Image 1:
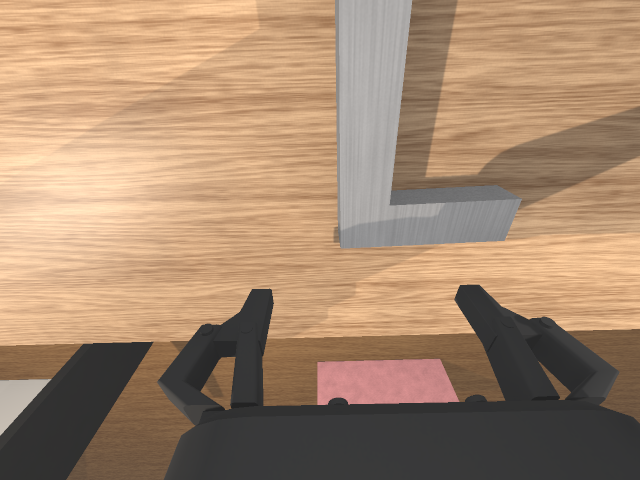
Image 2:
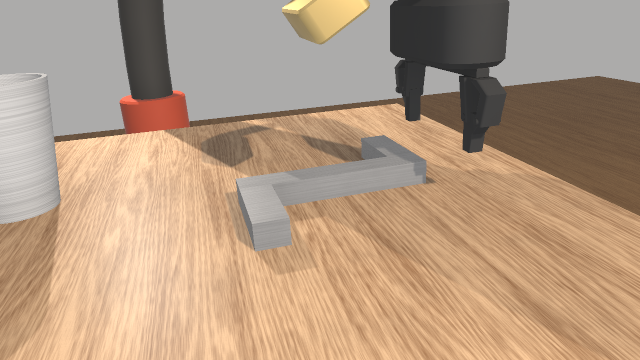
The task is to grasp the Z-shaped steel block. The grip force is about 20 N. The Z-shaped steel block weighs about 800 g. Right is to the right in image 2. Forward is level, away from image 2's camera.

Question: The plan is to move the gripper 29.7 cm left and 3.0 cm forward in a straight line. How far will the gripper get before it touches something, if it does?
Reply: About 27.2 cm
